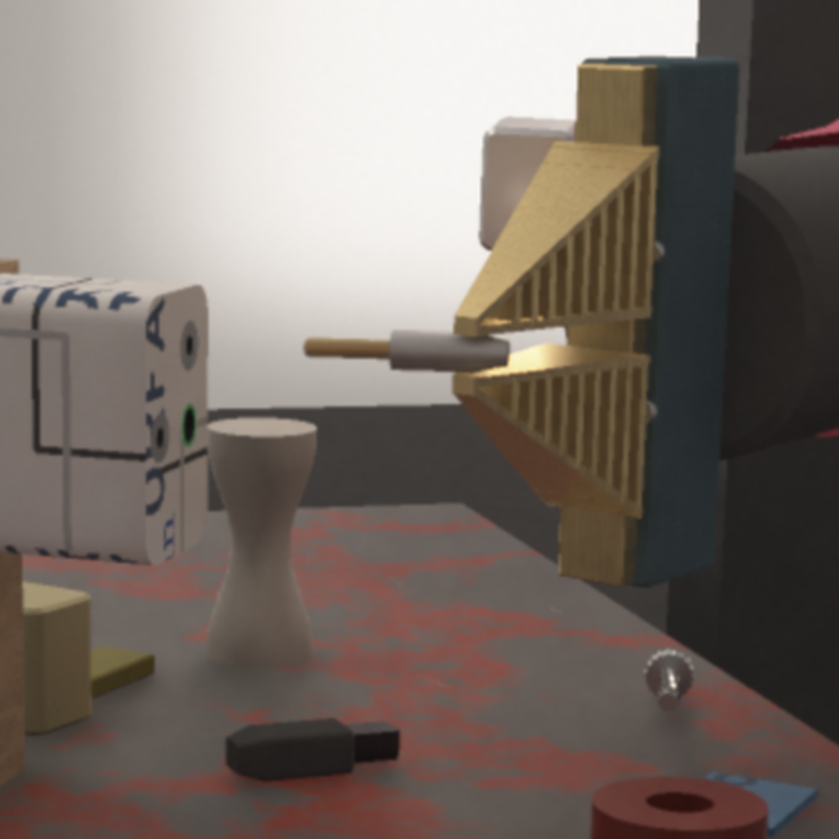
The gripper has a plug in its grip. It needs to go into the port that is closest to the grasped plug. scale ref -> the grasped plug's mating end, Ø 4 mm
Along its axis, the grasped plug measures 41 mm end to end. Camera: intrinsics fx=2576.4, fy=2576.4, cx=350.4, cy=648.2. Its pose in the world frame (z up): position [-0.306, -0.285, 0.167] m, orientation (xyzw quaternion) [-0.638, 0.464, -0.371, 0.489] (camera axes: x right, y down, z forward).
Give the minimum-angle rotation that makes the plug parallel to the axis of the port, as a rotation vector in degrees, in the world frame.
[1, 0, -6]
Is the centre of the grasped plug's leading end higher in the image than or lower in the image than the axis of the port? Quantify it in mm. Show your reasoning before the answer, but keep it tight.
Tip at (304, 347), port at (189, 345)
Gap along the axis ≈ 23.0 mm
Pushed straight in, it lands at (198, 340)
Its miss has a component of 5.6 px up in the image
Scale that way ≈ 4.94 px/mm
Offset = 5.6 / 4.94 = 1.1 mm
Answer: Higher, 1.1 mm
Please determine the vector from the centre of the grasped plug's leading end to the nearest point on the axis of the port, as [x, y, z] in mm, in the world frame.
[-5.1, 0.0, -0.4]
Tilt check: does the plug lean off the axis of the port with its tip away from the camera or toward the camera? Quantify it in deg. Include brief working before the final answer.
Tip at (304, 347)
30 mm back along its center line: (451, 351)
If it were straight, that would be at (448, 355)
The difference has a component of 3.9 px away from the camera
At about 1.26 px/mm, that's 3.9 / 1.26 = 3.1 mm
Its tail end leans asin(3.1 / 30) = 6° that way, so its tip points toward the camera
Answer: Toward, 6 degrees
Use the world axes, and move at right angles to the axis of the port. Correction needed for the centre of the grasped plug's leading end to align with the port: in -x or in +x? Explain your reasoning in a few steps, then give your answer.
Move down in the image ≈ 1.1 mm, along [-0.14, 0.00, -0.99]
Move away from the camera ≈ -5.0 mm, along [0.99, 0.00, -0.14]
x: 1.1 × -0.14 + -5.0 × 0.99 = -5.1 mm
Answer: -x
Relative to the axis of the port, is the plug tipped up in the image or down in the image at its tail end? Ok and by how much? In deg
Up, 2 degrees
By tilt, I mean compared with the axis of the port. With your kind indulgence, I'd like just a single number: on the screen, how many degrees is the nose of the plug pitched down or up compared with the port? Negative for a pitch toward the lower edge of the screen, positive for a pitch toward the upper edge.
-2°
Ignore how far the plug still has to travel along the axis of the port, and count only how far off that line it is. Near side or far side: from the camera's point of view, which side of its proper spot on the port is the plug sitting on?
Far side
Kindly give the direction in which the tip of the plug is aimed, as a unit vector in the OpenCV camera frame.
[-0.98, -0.05, 0.18]
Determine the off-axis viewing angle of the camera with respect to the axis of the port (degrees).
70 degrees
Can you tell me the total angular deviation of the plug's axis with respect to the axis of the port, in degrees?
6 degrees
